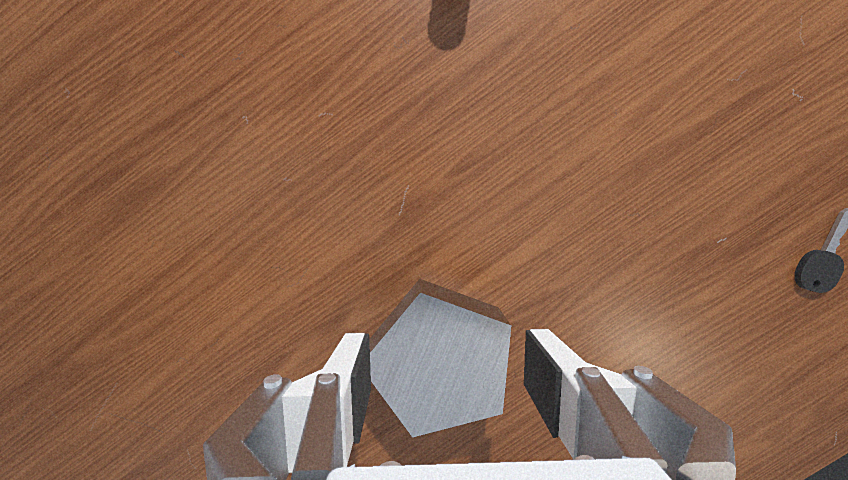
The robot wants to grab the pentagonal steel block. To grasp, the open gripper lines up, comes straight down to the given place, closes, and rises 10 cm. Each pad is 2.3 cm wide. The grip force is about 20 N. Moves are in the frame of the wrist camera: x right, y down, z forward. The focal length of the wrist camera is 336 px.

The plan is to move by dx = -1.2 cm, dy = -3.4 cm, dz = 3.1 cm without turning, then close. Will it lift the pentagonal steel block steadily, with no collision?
No.
